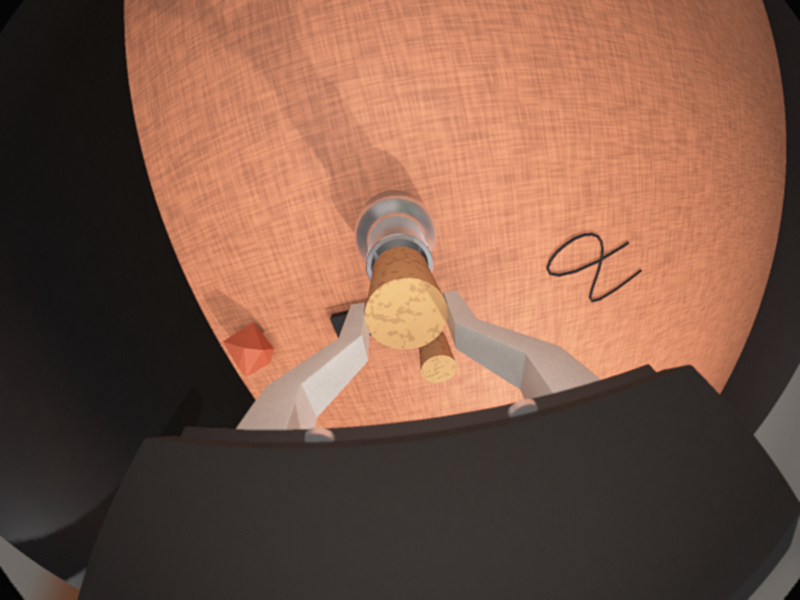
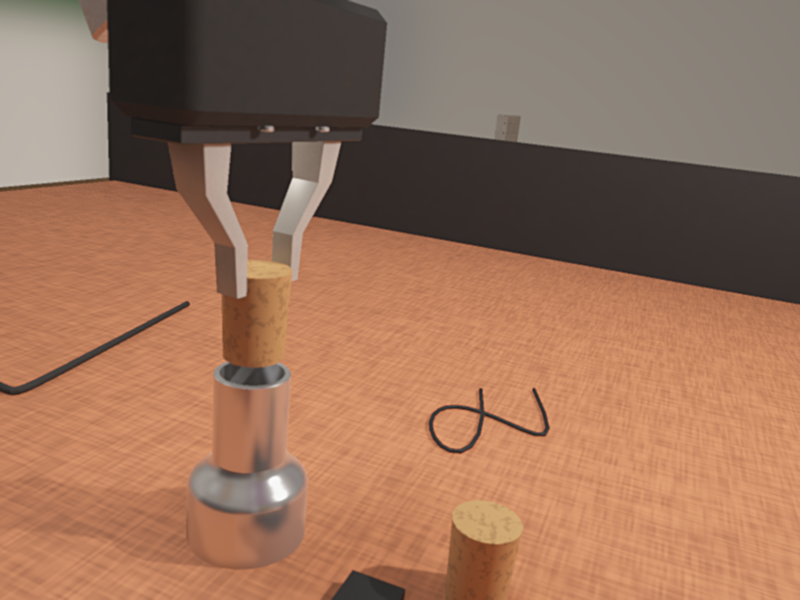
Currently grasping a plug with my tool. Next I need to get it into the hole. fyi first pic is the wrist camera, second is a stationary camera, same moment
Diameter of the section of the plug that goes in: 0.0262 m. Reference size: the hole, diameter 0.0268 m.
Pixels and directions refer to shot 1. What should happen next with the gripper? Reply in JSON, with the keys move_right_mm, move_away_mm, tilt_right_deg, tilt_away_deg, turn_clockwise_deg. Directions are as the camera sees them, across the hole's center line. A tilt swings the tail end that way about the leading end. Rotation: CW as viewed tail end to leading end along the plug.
{"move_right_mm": 0.1, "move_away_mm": -0.1, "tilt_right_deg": 0, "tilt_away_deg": 0, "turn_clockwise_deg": 0}
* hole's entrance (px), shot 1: (399, 266)
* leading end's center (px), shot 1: (400, 273)
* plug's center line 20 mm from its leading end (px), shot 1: (403, 293)
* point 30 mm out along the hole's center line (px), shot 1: (403, 296)
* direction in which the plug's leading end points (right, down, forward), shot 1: [-0.06, -0.47, 0.88]
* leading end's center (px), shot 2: (253, 355)
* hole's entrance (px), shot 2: (252, 372)
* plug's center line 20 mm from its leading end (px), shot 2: (255, 309)
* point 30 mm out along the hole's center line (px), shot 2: (255, 303)
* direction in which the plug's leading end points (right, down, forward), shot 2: [-0.10, 0.95, 0.29]
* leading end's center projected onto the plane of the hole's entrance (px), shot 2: (252, 372)
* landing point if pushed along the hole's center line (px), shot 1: (399, 266)
